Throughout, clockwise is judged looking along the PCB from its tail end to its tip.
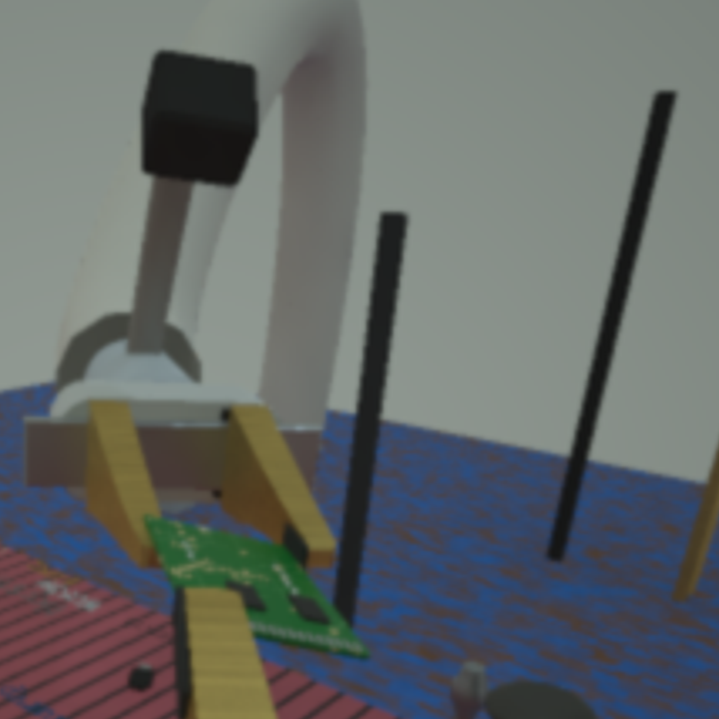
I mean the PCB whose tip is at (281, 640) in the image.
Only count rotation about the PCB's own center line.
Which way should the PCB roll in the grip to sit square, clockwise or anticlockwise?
Clockwise

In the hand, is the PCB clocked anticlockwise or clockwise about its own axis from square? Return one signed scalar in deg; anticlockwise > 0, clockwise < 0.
12
